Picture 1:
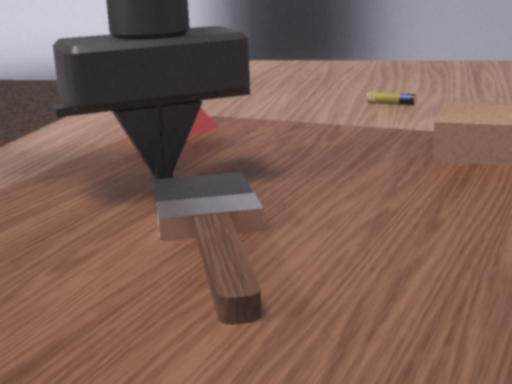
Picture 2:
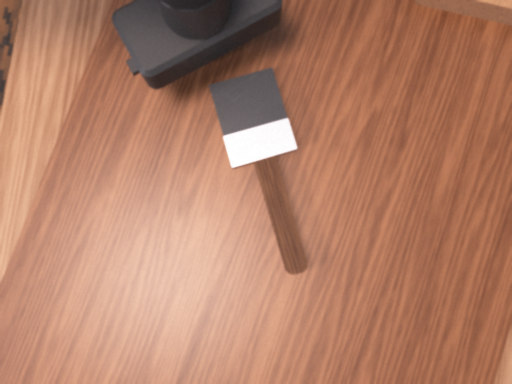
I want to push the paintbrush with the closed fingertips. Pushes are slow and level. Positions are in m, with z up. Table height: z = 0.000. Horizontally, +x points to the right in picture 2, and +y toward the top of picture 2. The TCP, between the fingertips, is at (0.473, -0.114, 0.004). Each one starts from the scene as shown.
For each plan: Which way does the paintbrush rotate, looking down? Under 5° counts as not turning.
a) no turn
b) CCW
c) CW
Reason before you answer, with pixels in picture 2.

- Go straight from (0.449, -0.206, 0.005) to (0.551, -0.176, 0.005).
Center of mass: (262, 152)
Path: (178, 162) to (302, 126)
Looking along the push, its line passes 0.012 m left of the center of mass.
Pushing on the left turns it clockwise.
Answer: c

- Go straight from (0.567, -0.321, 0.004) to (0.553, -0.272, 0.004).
Center of mass: (262, 152)
Path: (323, 303) to (305, 242)
Looking along the push, its line passes 0.013 m right of the center of mass.
The fingertip meets that side 63° from head-on, so it slides along it, and the force ends up near the center of mass.
Answer: a
